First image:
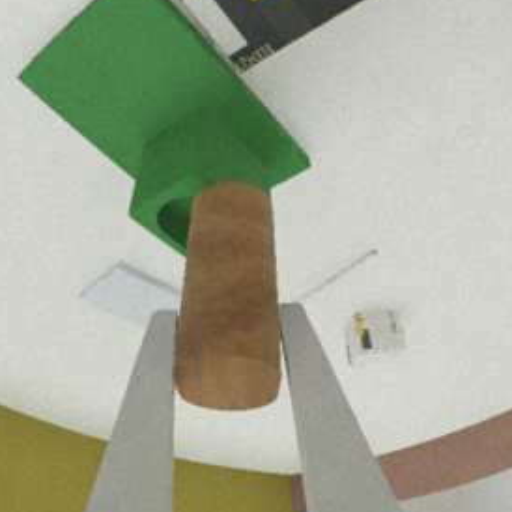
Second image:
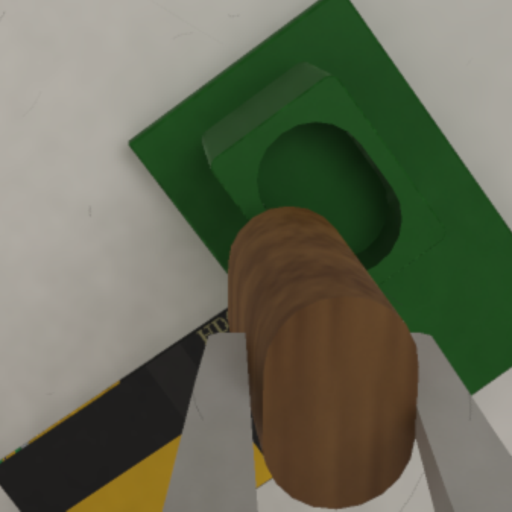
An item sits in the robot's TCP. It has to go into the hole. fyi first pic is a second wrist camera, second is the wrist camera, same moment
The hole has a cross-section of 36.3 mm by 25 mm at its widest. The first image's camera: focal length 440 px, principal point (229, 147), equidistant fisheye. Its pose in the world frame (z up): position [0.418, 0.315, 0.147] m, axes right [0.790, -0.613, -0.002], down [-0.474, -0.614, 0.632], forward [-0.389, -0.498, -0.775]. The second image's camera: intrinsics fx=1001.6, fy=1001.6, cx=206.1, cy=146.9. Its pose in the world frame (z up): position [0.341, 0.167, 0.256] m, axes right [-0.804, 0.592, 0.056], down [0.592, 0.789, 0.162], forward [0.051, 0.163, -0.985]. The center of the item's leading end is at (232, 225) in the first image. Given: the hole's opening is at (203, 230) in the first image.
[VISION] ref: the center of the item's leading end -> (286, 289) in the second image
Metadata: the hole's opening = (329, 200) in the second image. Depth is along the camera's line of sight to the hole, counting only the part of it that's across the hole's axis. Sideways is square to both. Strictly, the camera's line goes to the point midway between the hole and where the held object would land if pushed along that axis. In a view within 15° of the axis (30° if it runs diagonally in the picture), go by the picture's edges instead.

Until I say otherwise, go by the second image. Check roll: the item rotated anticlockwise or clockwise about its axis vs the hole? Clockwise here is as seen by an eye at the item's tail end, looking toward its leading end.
Clockwise

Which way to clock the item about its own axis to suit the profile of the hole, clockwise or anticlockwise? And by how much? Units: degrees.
36 degrees anticlockwise

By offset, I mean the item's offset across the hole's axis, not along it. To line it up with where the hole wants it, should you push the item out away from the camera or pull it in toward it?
Pull in

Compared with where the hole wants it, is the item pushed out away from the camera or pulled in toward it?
Pushed out

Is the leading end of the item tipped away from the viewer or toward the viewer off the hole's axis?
Toward

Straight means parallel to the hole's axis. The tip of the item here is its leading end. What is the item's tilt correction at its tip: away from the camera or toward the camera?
The tip needs 3° away from the camera.
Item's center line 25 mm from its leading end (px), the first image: (230, 292)
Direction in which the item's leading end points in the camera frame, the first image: [0.03, -0.60, 0.80]
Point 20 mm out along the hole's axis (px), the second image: (348, 222)
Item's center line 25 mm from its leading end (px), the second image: (308, 336)
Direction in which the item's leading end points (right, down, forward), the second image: [-0.08, -0.20, 0.98]
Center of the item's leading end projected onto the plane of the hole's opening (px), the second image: (279, 273)
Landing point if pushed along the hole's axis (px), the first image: (232, 197)
